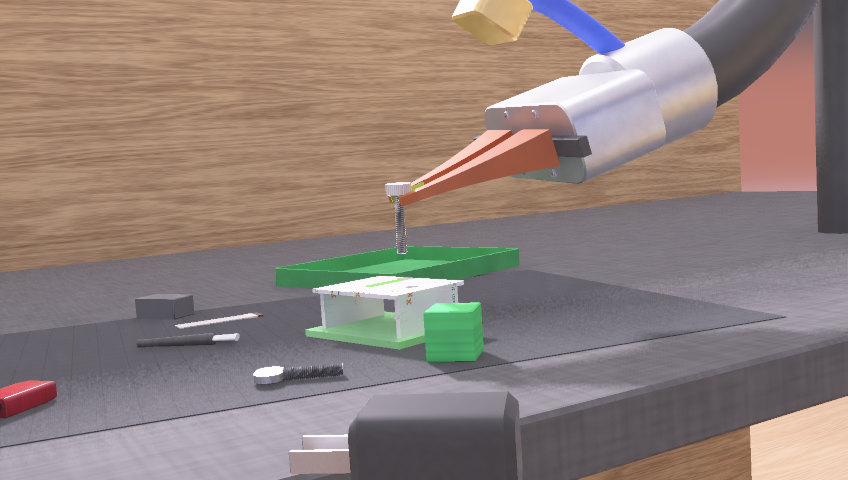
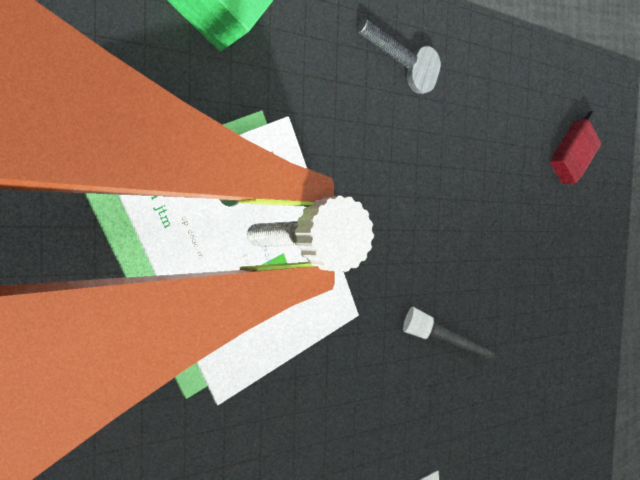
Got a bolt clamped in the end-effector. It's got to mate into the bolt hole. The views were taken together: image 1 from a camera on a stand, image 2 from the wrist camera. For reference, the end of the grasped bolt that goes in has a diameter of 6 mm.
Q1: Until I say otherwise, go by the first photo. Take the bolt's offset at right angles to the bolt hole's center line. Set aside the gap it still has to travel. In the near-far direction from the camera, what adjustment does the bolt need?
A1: Move it nearer the camera.

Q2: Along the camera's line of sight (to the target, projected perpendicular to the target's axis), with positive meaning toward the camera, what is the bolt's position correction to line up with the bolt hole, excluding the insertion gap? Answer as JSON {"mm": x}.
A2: {"mm": 10}

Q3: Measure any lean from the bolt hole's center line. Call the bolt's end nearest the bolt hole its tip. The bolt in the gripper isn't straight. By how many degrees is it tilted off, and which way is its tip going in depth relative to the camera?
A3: 3°, tip away from the camera

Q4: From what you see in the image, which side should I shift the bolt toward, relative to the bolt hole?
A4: The right

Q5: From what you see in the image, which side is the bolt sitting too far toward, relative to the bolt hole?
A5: The left

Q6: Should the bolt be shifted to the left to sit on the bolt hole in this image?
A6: No
